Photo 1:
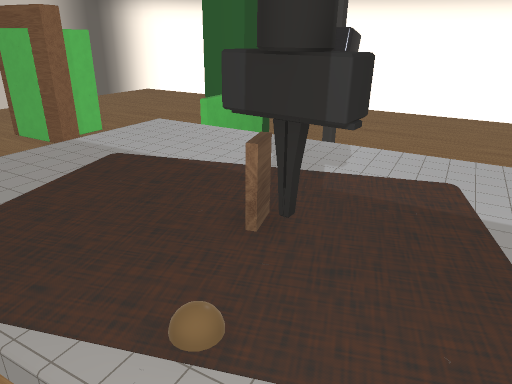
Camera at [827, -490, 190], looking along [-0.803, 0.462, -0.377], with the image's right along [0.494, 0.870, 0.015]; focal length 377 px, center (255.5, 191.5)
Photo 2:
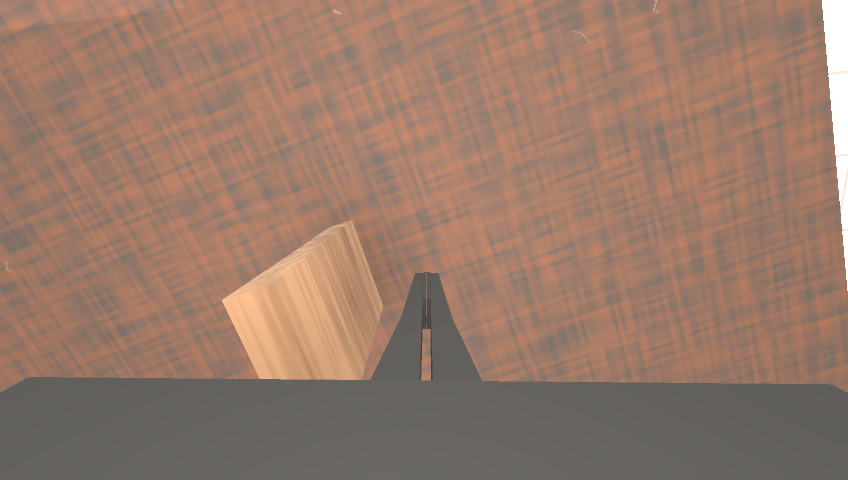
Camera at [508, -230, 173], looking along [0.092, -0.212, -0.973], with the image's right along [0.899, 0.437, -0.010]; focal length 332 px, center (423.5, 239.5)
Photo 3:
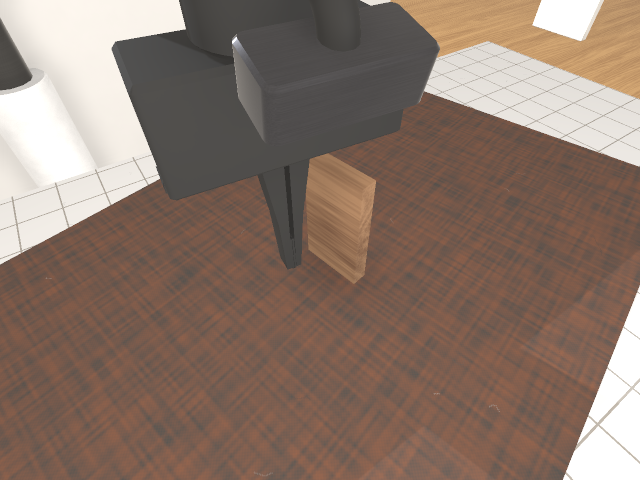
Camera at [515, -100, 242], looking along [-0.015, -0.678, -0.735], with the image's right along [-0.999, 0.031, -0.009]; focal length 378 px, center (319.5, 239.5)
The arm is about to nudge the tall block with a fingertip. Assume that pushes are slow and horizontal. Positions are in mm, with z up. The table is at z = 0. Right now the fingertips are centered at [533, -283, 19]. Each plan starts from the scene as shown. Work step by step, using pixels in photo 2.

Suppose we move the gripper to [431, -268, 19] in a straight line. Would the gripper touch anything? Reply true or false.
Path of the gripper's tip: [426, 284] to [238, 161]
Height above the table: 19 mm to 19 mm
After 25 mm, a finger hits the tall block at [303, 368].
Answer: true

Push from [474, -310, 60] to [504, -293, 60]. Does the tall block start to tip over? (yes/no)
Center of mass: [333, 304]
Path: [251, 320] to [344, 314]
The push is 60 mm up, and the edge of the base is 7 mm past the center of mass.
Tipping takes table friction over about 0.1, and most tables have more.
Answer: yes

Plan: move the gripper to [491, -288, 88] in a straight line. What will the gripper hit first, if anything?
Path of the gripper's tip: [426, 284] to [285, 325]
Height above the table: 19 mm to 88 mm
After 47 mm, a finger hits the tall block at [311, 385].
Answer: The tall block
